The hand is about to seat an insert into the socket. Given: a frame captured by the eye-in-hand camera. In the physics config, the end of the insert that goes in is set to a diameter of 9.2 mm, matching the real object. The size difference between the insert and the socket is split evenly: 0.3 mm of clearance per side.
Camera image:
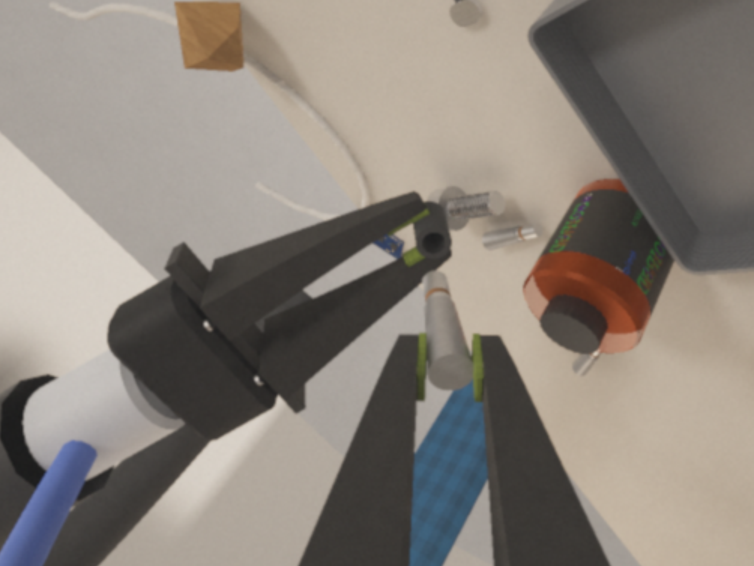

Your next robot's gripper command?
Move the insert 2 mm to the right and 1 mm nearer to the camera. Then push it straight in.
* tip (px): [435, 280]
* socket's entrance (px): [433, 243]
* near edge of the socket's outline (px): [431, 232]
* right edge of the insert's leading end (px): [446, 278]
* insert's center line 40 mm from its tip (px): [448, 353]
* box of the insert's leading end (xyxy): [423, 270, 446, 290]
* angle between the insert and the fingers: 7°
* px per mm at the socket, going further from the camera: 2.1
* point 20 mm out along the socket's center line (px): [439, 269]
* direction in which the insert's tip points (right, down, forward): [-0.08, -0.46, 0.88]
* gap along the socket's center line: 26 mm
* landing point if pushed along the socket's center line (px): [428, 245]
